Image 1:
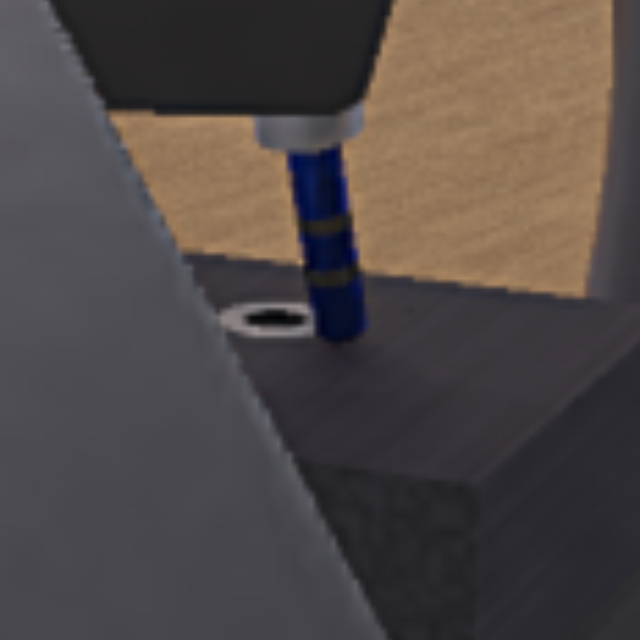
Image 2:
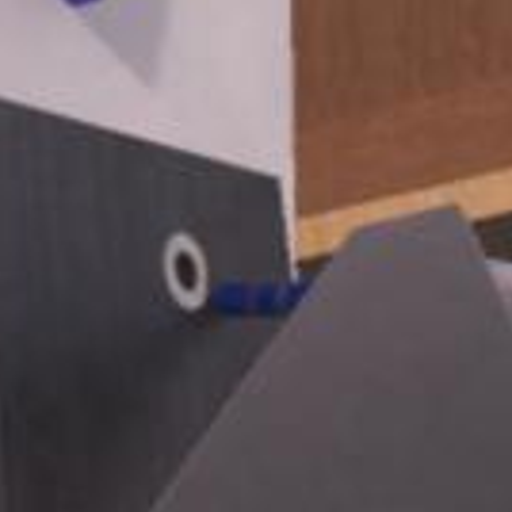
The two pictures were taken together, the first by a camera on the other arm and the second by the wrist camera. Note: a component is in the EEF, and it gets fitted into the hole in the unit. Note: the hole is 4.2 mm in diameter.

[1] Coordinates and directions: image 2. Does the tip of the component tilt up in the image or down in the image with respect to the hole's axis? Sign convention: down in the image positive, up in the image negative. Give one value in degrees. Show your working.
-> Tip at (222, 300)
30 mm back along its center line: (488, 295)
If it were straight, that would be at (495, 240)
The difference has a component of 51.1 px down in the image
At about 10.78 px/mm, that's 51.1 / 10.78 = 4.7 mm
Its back end leans asin(4.7 / 30) = 9° that way, so its tip points up in the image
=> -9
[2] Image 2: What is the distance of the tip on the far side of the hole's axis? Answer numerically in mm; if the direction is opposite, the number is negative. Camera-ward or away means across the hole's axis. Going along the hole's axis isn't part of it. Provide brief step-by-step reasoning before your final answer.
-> Image 2: tip at (222, 300), hole at (185, 271)
Image 1: tip at (342, 335), hole at (275, 319)
Let g be the gap along the axis, d the offset away from image 2's camera, and s the offset downward in image 2
s ≈ 3.7 mm
In image 2 it looks 2.9 mm out along the axis: 0.86 g + 0.51 d - 0.01 s = 2.9
In image 1 it looks 4.2 mm across the axis (right is positive): 0.98 d - 0.2 s = 4.2
Solving: g = 0.4 mm, d = 5.0 mm
=> 5.0
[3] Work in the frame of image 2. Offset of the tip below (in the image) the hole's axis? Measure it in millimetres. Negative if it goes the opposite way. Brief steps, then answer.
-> Tip at (222, 300), hole at (185, 271)
Gap along the axis ≈ 0.4 mm
Pushed straight in, it lands at (218, 301)
Its miss has a component of 37.0 px down in the image
Scale that way ≈ 10.01 px/mm
Offset = 37.0 / 10.01 = 3.7 mm
=> 3.7
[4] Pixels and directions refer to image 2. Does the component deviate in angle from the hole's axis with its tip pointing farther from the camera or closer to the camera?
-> Farther
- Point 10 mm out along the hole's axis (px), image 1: (276, 168)
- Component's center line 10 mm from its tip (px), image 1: (319, 189)
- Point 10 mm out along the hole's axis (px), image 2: (274, 250)
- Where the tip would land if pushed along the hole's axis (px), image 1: (342, 341)
